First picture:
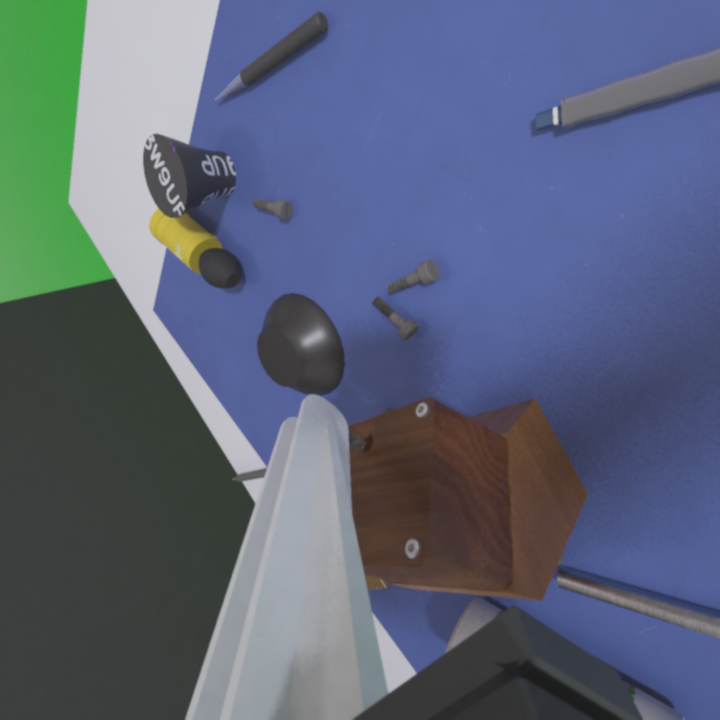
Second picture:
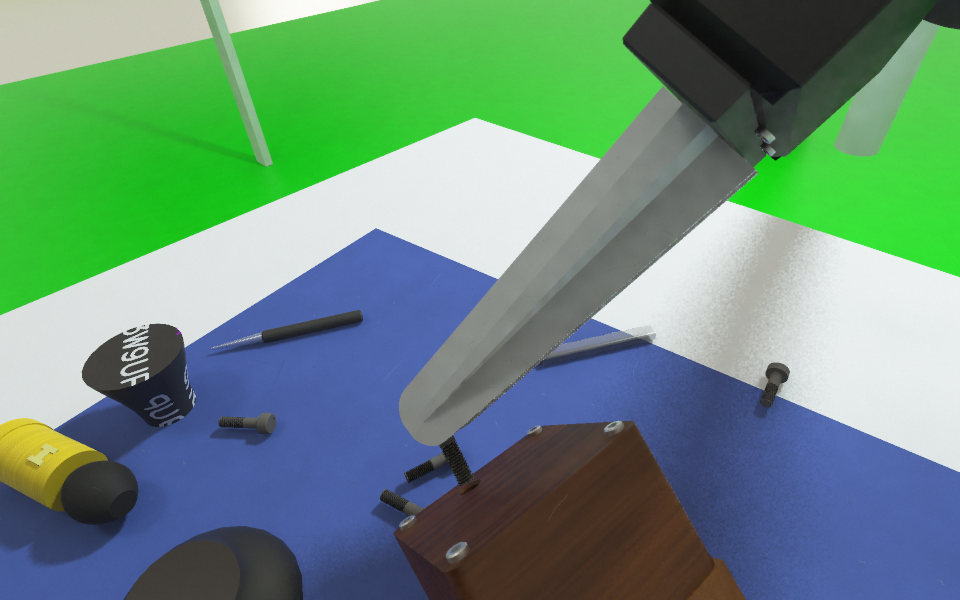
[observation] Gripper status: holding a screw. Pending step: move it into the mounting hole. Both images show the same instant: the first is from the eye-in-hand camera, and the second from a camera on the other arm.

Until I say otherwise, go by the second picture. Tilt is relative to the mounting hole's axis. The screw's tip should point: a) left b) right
b
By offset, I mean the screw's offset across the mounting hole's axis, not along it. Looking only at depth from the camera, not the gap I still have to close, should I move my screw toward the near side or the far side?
Toward the far side.
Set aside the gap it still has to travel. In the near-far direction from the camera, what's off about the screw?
It's too near the camera.
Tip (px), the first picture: (361, 445)
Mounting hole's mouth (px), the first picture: (366, 442)
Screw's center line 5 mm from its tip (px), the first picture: (352, 440)
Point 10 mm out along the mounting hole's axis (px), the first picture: (348, 435)
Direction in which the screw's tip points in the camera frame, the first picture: [0.74, 0.46, 0.48]
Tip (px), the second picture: (466, 481)
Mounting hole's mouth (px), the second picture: (469, 487)
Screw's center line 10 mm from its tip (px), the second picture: (453, 454)
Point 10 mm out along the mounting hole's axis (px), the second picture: (454, 461)
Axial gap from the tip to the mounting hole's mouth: 2.6 mm
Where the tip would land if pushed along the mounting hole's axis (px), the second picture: (470, 488)
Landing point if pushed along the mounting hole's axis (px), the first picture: (365, 446)
